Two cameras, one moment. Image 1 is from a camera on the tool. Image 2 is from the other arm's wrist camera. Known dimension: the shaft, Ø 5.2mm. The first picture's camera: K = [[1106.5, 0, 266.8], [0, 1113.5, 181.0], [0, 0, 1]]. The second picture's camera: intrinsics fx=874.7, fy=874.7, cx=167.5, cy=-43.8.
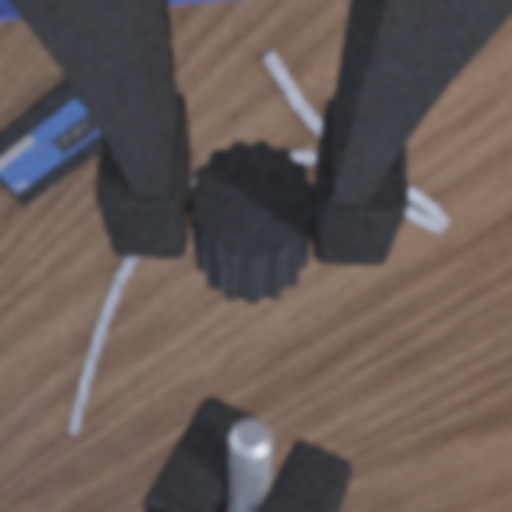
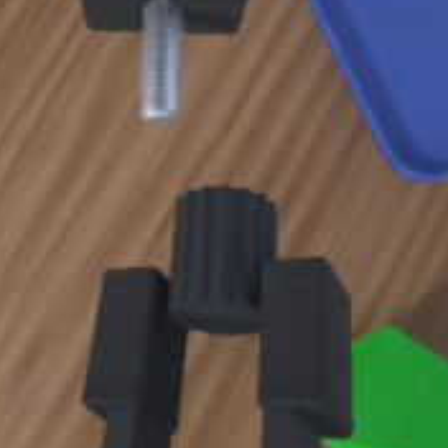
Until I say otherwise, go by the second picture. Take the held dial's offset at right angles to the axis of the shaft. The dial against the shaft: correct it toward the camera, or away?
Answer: toward the camera
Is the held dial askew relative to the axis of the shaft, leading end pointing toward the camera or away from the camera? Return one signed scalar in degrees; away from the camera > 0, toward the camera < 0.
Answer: +10
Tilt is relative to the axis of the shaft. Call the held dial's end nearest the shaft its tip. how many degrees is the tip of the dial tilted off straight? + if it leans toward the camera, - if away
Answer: -10°
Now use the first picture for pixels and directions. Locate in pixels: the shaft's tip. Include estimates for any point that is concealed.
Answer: [252, 434]
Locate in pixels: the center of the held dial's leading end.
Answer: [251, 249]
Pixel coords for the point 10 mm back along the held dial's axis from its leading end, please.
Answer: [251, 217]
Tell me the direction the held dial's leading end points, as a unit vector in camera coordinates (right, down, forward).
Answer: [-0.02, 0.43, 0.90]
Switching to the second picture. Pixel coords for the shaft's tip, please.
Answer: [159, 121]
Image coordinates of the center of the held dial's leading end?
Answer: [226, 207]
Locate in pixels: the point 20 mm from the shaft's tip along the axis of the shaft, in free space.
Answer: [154, 282]
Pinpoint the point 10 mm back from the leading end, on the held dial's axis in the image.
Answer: [223, 275]
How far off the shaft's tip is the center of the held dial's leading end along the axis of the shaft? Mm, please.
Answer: 6 mm
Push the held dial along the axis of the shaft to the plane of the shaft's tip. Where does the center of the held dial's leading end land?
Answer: [226, 166]
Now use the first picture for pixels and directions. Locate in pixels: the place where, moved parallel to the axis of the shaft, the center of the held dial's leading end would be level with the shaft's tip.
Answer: [250, 273]
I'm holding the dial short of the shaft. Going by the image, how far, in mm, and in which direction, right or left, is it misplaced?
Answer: 1 mm, left
